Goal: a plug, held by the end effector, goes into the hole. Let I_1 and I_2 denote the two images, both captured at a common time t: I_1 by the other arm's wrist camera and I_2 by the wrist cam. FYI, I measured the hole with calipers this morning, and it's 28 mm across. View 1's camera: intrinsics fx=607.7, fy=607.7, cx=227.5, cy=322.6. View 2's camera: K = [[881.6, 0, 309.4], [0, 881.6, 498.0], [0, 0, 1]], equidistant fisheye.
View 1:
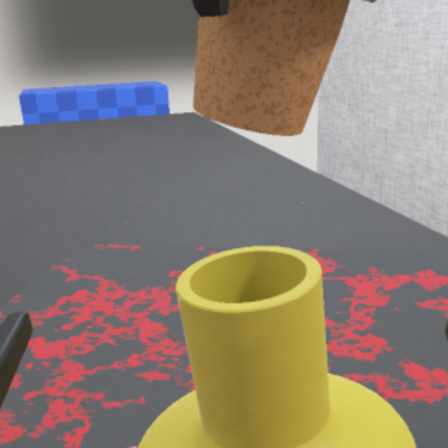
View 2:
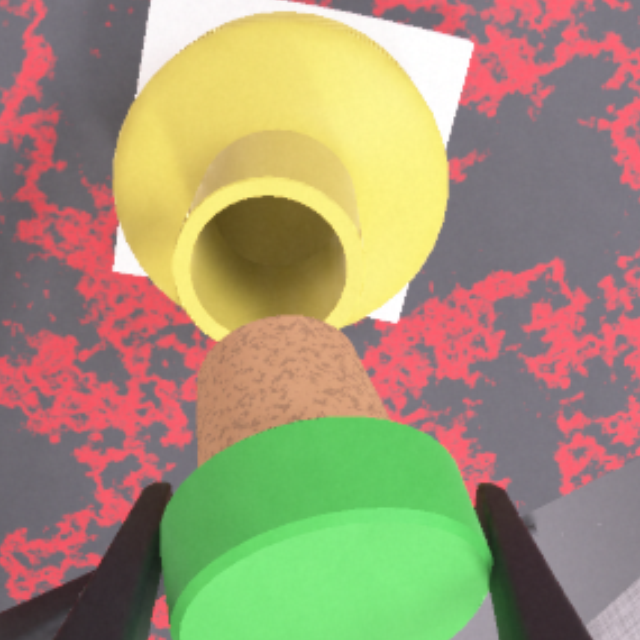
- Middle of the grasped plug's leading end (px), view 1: (248, 118)
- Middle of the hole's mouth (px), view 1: (247, 274)
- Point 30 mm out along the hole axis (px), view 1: (231, 147)
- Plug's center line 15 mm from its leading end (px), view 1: (265, 40)
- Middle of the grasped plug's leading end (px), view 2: (278, 378)
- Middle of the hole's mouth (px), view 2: (268, 270)
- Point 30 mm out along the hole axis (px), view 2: (258, 343)
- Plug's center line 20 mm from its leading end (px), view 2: (304, 484)
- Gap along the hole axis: 35.4 mm
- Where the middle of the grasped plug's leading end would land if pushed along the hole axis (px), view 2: (285, 286)
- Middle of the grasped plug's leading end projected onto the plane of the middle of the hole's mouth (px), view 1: (265, 271)

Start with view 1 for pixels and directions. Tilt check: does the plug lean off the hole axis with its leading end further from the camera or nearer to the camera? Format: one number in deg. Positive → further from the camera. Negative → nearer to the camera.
+1.1

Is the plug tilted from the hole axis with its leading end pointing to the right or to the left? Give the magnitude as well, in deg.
19.5 degrees left

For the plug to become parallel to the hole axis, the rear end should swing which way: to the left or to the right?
Left

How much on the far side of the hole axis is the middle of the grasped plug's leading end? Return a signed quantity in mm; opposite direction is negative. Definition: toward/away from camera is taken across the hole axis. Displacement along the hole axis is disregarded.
+0.5
